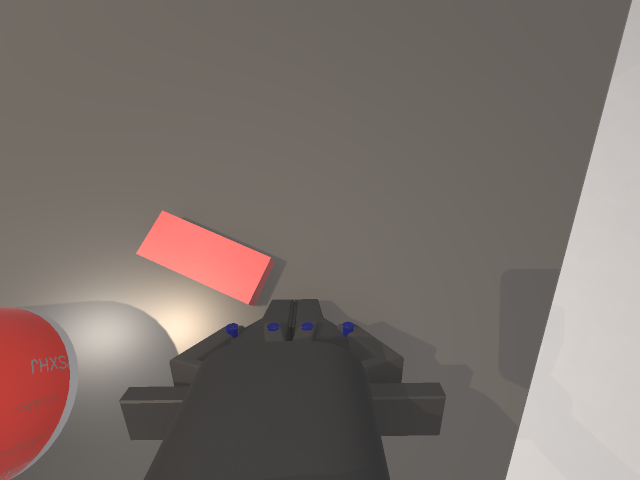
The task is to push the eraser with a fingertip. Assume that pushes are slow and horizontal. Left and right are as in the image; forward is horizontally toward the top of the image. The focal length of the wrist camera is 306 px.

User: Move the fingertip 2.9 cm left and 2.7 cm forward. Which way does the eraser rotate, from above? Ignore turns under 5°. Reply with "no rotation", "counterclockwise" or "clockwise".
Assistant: counterclockwise
